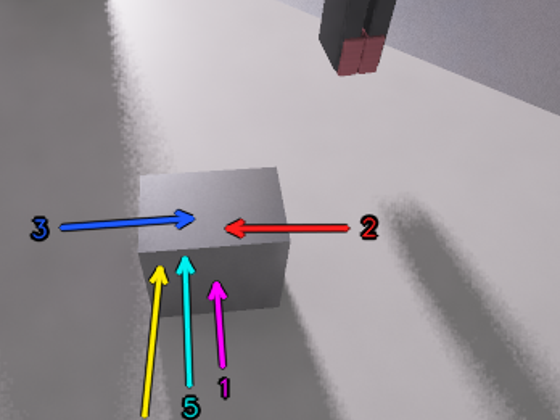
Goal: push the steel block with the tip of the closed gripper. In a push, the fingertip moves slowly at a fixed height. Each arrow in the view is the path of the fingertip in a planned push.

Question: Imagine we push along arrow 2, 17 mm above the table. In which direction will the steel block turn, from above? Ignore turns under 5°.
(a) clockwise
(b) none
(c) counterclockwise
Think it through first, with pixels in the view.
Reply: The push goes from [346, 228] to [228, 228].
In the view, it goes mostly left.
The center of mass is at [213, 244]. Projected to the push's height, it's at [213, 249].
The push's line passes above the center of mass.
Pushing left, above the center of mass, turns it counterclockwise.
Answer: c
